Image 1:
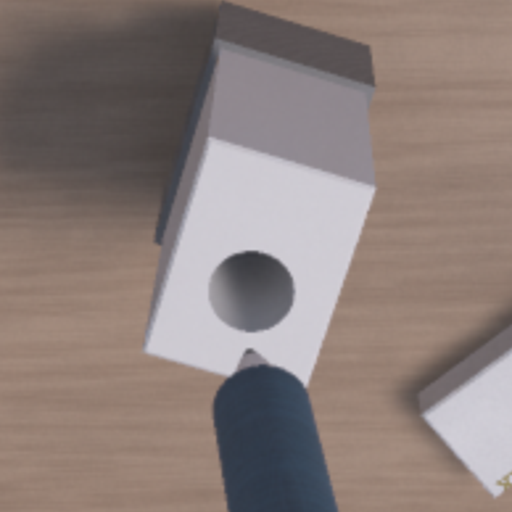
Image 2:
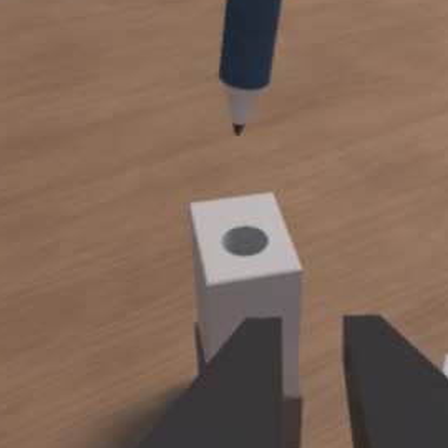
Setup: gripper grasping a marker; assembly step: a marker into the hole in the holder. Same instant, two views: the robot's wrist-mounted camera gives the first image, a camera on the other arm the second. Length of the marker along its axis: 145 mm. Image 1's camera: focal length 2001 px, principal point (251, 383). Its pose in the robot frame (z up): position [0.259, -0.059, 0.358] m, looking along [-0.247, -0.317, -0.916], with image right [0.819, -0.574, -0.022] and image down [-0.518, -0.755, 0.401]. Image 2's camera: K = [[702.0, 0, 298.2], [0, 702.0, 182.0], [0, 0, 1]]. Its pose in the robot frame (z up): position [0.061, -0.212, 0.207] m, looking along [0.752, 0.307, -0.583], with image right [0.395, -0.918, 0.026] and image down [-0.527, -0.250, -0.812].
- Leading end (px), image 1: (249, 352)
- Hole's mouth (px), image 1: (251, 291)
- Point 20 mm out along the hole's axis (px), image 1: (248, 343)
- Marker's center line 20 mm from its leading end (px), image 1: (264, 423)
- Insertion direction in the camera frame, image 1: [0.02, -0.40, 0.92]
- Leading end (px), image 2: (237, 134)
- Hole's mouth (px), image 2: (245, 240)
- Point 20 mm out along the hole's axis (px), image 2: (243, 181)
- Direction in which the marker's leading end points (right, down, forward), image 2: [-0.16, 0.81, 0.57]
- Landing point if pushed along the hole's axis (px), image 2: (240, 232)
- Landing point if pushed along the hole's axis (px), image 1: (254, 267)

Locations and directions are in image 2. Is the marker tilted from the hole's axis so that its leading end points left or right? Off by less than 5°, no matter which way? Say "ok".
Left

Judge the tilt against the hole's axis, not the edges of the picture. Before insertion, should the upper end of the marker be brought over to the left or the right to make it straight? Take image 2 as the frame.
left

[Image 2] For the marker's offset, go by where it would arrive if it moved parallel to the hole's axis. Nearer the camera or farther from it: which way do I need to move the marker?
Nearer the camera.

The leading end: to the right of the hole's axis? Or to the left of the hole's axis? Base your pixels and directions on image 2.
Left

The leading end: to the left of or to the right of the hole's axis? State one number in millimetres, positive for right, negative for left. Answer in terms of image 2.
-1.3

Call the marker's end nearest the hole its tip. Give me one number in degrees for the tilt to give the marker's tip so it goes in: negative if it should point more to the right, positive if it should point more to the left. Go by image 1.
-7°

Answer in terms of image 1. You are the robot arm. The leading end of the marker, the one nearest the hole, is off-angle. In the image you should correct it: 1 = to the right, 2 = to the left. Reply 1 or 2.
1
